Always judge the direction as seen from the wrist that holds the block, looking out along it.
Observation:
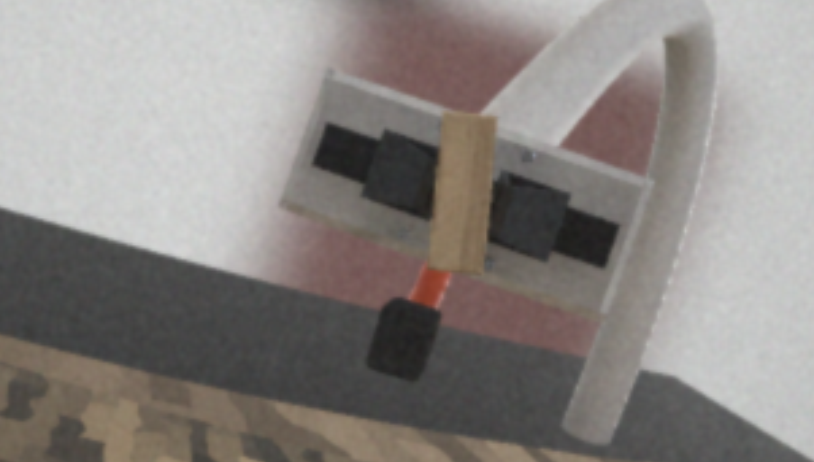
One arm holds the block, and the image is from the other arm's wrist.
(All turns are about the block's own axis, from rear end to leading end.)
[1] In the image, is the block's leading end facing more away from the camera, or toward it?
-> Toward
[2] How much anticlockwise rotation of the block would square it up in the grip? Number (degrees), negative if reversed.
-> 14
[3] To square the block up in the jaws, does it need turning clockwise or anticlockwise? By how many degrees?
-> Anticlockwise, 14°
